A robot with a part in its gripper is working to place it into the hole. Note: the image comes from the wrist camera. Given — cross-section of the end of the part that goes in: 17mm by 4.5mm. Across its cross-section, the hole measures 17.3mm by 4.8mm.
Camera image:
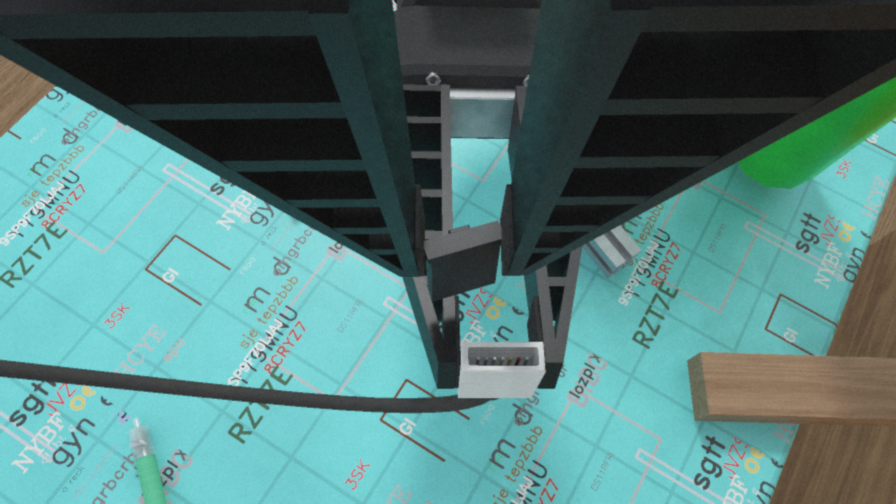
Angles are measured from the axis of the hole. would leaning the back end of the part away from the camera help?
no

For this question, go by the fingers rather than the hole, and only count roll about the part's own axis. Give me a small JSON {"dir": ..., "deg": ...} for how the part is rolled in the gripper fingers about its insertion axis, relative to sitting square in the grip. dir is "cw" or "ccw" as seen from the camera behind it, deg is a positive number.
{"dir": "ccw", "deg": 18}

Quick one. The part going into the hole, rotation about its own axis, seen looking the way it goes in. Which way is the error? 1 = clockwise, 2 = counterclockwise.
2

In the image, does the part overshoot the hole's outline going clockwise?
No.

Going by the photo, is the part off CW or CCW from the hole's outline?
It's off 18° CCW.

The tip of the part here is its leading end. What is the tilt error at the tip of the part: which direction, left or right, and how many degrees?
Right, 2°

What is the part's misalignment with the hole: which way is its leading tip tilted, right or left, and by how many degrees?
Right, 2 degrees

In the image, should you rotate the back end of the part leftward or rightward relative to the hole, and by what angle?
Rightward, 2°

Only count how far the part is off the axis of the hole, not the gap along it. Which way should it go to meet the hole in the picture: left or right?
Right

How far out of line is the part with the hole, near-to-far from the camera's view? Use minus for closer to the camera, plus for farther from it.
+15.7 mm
